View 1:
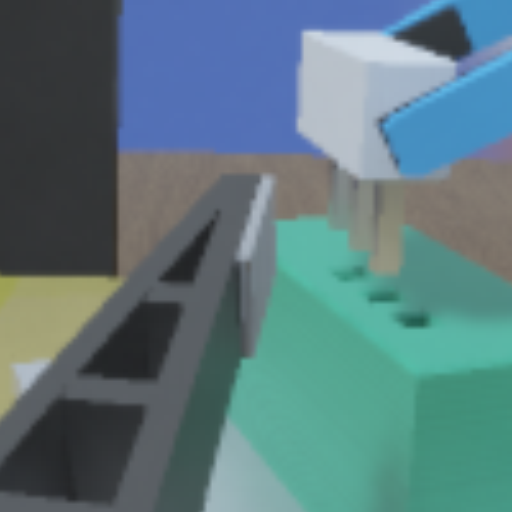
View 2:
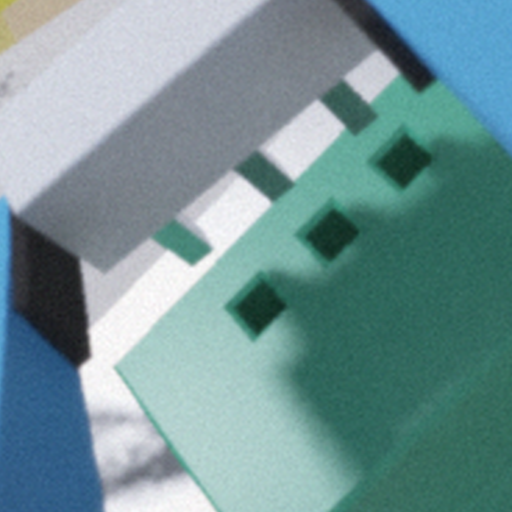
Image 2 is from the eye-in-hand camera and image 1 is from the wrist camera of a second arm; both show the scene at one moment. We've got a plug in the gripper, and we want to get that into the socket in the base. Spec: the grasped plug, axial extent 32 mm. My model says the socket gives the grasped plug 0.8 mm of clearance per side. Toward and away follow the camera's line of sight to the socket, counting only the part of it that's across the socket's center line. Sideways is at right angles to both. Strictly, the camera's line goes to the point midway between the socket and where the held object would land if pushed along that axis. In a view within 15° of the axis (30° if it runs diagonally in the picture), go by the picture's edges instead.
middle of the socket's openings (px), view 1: (382, 295)
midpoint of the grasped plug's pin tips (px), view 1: (361, 248)
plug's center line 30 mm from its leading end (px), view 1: (372, 56)
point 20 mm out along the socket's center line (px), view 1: (389, 172)
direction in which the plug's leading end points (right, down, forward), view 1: [-0.06, 0.97, 0.23]
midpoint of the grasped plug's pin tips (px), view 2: (277, 183)
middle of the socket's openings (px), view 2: (329, 232)
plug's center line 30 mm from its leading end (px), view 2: (137, 61)
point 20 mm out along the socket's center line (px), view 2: (246, 160)
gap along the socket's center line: 8.1 mm
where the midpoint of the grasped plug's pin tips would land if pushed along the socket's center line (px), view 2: (308, 211)
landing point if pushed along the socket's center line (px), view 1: (358, 297)

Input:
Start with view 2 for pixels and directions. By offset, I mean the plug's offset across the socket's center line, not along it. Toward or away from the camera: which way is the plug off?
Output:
Away from the camera

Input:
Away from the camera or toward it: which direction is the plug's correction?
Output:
Toward the camera.

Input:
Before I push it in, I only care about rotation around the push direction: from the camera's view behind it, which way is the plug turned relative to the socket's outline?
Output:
Clockwise

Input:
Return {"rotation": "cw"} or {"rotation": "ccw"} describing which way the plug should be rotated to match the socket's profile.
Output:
{"rotation": "ccw"}

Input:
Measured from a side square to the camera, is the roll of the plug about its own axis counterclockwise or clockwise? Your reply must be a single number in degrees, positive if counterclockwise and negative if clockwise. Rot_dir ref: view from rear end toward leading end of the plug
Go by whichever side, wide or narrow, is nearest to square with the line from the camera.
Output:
-11

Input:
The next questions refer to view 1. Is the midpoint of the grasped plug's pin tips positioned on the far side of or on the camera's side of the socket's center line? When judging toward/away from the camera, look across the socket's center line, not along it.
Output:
camera's side

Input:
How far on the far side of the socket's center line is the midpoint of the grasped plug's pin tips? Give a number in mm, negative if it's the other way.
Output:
-1.7
